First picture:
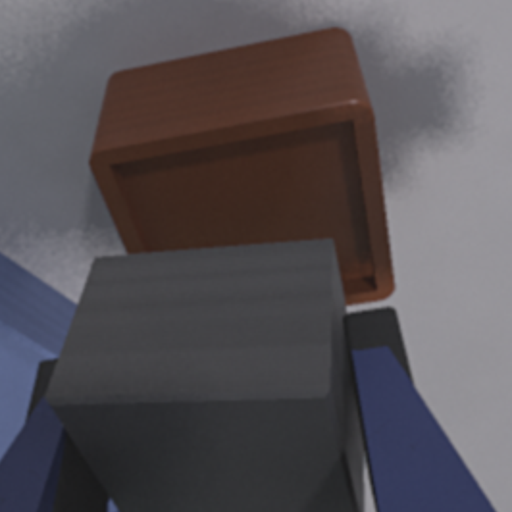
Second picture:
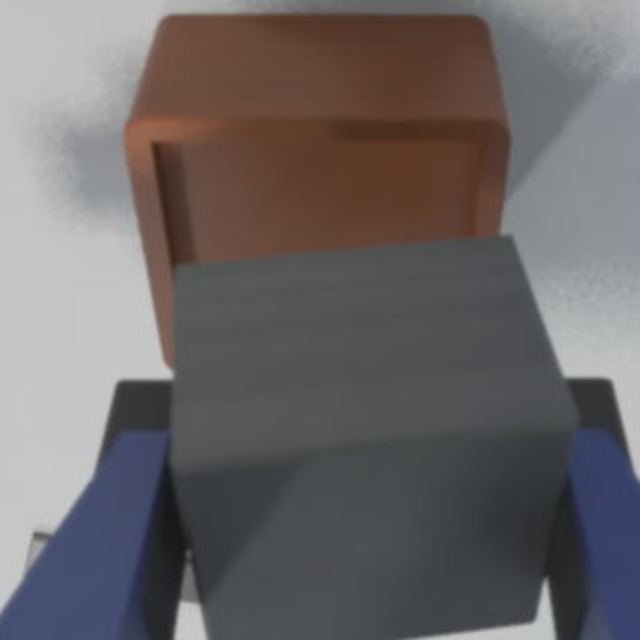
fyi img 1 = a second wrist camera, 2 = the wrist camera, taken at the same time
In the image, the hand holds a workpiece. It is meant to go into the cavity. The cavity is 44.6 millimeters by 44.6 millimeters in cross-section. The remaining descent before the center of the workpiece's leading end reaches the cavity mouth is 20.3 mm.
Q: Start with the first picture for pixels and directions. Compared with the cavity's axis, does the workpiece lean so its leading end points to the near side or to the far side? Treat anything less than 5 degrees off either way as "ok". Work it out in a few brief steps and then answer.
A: If it were straight, the workpiece would be seen about 50° from end-on
It's seen about 52° from end-on
Its rear end leans 52 - 50 = 2° to the far side, so its leading end points to the near side
Answer: ok
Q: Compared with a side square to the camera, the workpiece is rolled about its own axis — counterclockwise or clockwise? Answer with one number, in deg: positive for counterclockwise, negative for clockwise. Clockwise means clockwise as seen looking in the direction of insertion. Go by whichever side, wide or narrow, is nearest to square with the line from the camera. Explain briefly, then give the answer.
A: Across its leading end, its midline runs from [135, 329] to [344, 318]
Square to the camera, that would run from [130, 308] to [343, 339]
So it's rolled about 18° counterclockwise
Answer: +18
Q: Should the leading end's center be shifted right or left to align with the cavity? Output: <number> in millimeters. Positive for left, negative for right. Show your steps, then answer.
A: Leading end at [236, 323], cavity at [253, 232]
Gap along the axis ≈ 20.3 mm
Pushed straight in, it lands at [234, 244]
Its miss has a component of 18.7 px left
Scale that way ≈ 5.05 px/mm
Offset = 18.7 / 5.05 = 3.7 mm
Answer: -3.7
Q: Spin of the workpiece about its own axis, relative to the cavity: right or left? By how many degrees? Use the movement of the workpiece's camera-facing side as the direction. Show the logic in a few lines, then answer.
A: Across its leading end, its midline runs from [135, 329] to [344, 318]
Matched to the cavity, that would run from [135, 328] to [344, 318]
So it's rolled about 0°
Answer: 0 degrees
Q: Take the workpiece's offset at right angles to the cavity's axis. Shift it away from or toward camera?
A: Toward
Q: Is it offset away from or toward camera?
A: Away
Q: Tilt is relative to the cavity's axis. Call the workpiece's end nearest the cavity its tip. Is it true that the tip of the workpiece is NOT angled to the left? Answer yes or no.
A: yes
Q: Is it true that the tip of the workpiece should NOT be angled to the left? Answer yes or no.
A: no
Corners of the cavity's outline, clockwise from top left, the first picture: [108, 165], [353, 119], [377, 290], [173, 322]
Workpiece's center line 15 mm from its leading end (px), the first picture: [226, 396]
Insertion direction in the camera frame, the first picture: [-0.01, -0.62, 0.78]
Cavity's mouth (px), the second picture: [320, 262]
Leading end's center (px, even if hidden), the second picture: [347, 357]
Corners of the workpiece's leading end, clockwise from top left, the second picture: [182, 264], [503, 235], [481, 432], [213, 462]
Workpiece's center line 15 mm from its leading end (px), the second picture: [362, 453]
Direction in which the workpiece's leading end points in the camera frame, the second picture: [-0.14, -0.61, 0.78]
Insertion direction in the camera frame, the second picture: [-0.01, -0.62, 0.78]
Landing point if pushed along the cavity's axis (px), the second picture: [349, 250]
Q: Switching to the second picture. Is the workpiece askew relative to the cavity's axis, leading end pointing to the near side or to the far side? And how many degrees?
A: 0 degrees
